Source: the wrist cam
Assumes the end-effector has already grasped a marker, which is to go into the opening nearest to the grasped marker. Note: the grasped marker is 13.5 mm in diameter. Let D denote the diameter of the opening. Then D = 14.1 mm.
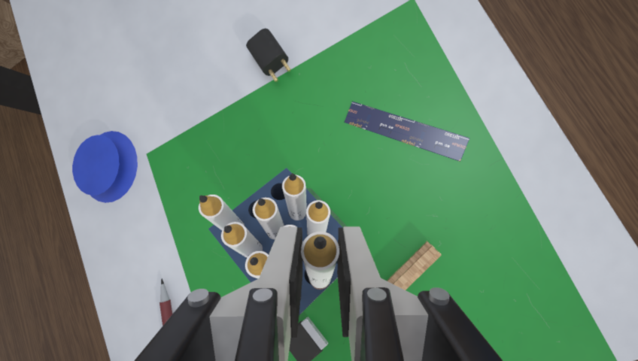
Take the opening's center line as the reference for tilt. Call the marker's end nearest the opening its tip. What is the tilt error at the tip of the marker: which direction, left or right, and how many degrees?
Right, 2°
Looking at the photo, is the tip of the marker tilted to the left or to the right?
To the right.
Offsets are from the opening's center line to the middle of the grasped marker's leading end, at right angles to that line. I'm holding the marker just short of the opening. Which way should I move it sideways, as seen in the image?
Left.
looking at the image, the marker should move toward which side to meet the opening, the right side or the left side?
the left side
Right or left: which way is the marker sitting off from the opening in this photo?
right
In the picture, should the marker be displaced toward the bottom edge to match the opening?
No
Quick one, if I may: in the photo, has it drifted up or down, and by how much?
Down, 3.6 mm
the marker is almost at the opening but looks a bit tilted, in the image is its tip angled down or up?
its tip is angled down.
